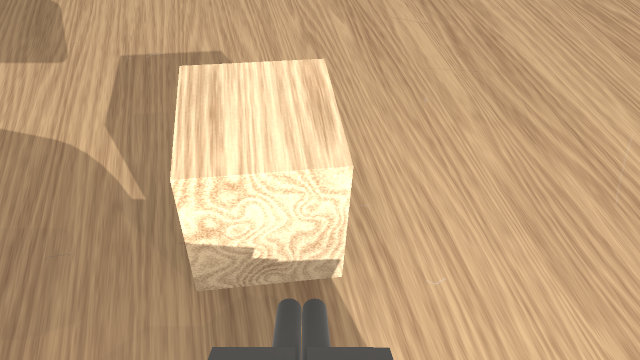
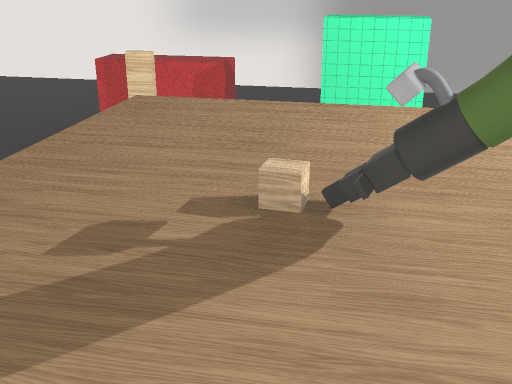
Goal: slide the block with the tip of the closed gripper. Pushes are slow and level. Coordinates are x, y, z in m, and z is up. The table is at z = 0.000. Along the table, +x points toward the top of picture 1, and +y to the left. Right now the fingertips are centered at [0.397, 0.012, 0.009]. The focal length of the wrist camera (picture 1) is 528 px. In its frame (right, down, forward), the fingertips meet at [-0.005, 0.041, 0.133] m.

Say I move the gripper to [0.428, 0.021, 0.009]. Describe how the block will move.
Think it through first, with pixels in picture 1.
The push goes from [301, 341] to [273, 242].
In picture 1, it goes mostly up.
The center of mass is at [261, 172]. Projected to the push's height, it's at [263, 204].
The push's line passes through the center of mass.
Pushing up, through the center of mass, slides it with almost no turn.
Answer: It slides along with almost no turn.
